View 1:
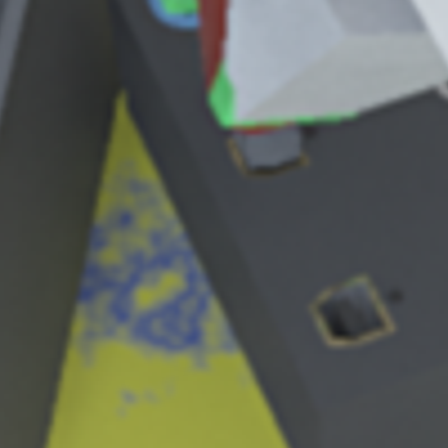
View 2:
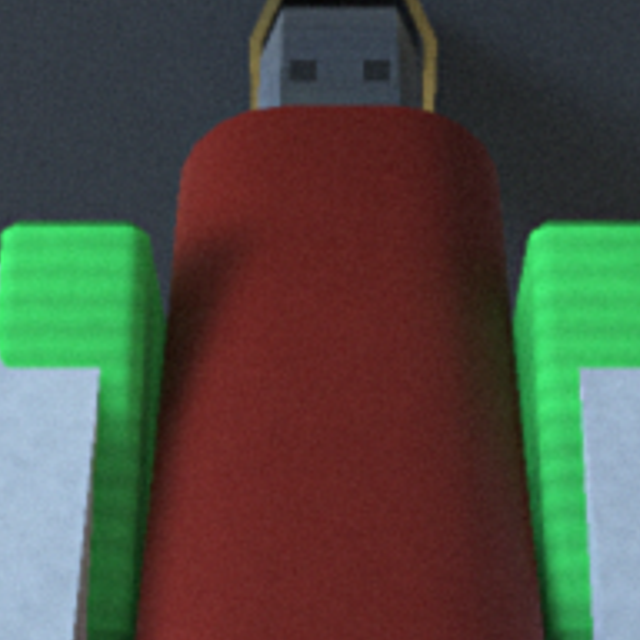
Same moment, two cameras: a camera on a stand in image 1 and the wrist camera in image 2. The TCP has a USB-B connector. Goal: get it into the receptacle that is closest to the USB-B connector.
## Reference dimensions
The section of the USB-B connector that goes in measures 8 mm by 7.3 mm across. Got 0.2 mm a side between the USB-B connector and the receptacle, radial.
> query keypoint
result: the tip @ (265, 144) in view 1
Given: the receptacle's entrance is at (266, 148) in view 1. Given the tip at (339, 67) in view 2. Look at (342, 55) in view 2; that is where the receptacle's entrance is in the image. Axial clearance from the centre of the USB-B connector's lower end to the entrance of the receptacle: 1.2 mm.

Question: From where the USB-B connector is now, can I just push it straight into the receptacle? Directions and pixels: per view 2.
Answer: Yes. It's lined up and straight, so guide it straight in.
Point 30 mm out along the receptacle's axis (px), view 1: (252, 7)
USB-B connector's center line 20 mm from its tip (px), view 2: (339, 330)
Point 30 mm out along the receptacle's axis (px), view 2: (343, 479)
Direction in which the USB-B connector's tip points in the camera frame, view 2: [0.00, -0.71, 0.70]
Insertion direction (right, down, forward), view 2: [0.00, -0.71, 0.70]
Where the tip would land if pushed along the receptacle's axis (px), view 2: (339, 54)
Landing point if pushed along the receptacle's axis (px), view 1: (266, 149)

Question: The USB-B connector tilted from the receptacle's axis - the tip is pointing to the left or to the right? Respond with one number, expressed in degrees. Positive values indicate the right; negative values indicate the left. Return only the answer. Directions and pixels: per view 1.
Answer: 0
